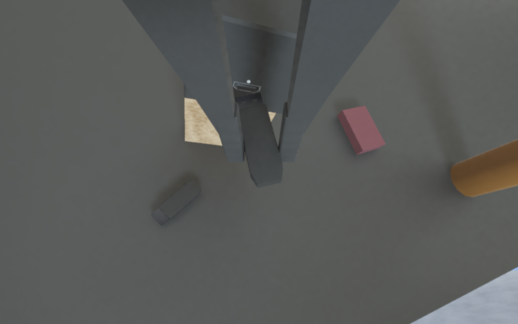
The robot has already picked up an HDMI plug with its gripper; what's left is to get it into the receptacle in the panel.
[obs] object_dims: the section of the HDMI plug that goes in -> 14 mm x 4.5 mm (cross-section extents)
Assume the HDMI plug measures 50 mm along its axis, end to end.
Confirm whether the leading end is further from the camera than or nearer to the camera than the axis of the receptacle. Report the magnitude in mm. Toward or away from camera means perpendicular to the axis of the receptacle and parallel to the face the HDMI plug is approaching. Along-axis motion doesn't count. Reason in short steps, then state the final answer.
Leading end at (247, 97), receptacle at (246, 87)
Gap along the axis ≈ 10.1 mm
Pushed straight in, it lands at (248, 82)
Its miss has a component of 5.3 px nearer to the camera
Scale that way ≈ 1.2 px/mm
Offset = 5.3 / 1.2 = 4.4 mm
Answer: Nearer, 4.4 mm
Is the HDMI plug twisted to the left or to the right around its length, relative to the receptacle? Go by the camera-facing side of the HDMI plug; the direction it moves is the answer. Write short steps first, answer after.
Across its leading end, its midline runs from (235, 99) to (260, 94)
Matched to the receptacle, that would run from (235, 97) to (259, 96)
So it's rolled about 16° to the left
Answer: Left
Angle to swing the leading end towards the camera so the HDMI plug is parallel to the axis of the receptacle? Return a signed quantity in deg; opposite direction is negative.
-3
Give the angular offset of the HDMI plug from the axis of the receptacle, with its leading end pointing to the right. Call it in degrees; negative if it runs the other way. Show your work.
Leading end at (247, 97)
50 mm back along its center line: (269, 183)
If it were straight, that would be at (245, 183)
The difference has a component of 23.8 px to the right
At about 2.06 px/mm, that's 23.8 / 2.06 = 11.6 mm
Its rear end leans asin(11.6 / 50) = 13° that way, so its leading end points to the left
Answer: -13
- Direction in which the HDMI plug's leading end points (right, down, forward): [-0.23, -0.93, 0.29]
